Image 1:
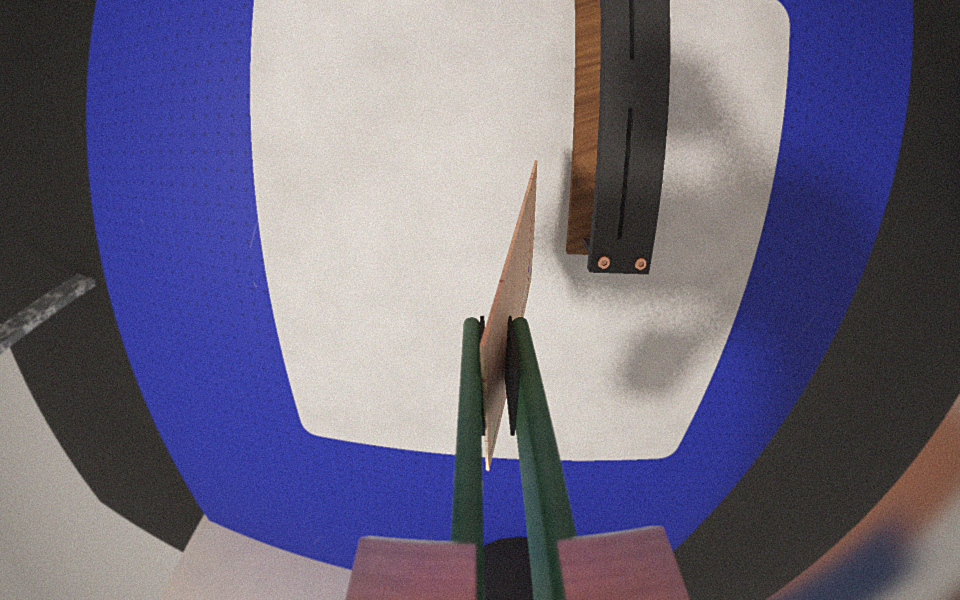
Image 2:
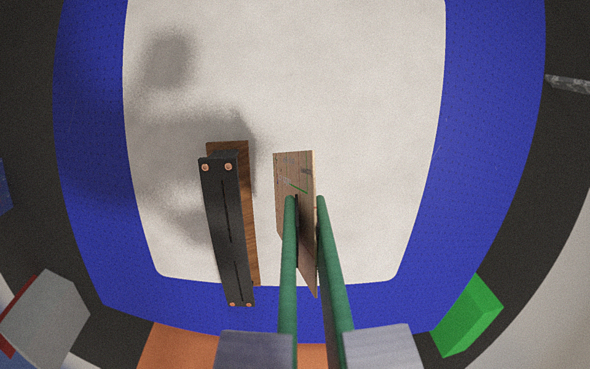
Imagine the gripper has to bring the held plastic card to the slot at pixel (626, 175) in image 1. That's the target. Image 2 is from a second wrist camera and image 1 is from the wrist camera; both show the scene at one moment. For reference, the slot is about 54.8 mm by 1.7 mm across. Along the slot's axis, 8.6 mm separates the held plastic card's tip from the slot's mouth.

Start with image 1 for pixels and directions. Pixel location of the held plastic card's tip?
(533, 225)

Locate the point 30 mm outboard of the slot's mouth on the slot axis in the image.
(653, 189)

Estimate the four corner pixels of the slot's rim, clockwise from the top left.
(628, 109), (632, 109), (621, 237), (617, 237)

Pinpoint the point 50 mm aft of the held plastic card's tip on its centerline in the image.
(512, 314)

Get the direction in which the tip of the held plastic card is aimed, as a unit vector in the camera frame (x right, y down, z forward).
[0.23, -0.65, 0.73]

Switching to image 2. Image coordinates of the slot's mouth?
(226, 213)

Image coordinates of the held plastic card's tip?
(275, 193)

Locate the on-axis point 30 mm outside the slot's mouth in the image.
(217, 236)

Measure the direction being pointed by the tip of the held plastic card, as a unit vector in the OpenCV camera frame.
[-0.23, -0.10, 0.97]

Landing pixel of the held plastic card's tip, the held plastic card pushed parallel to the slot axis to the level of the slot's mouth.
(275, 188)

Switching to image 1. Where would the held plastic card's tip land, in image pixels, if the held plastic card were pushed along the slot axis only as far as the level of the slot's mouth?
(531, 219)

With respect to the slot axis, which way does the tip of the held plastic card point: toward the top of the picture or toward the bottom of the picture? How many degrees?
Up, 15°

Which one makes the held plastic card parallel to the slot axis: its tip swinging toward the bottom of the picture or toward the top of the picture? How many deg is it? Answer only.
Down, 15°

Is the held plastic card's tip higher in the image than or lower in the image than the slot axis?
Lower

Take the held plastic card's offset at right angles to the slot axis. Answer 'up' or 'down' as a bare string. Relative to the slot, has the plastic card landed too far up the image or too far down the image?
down
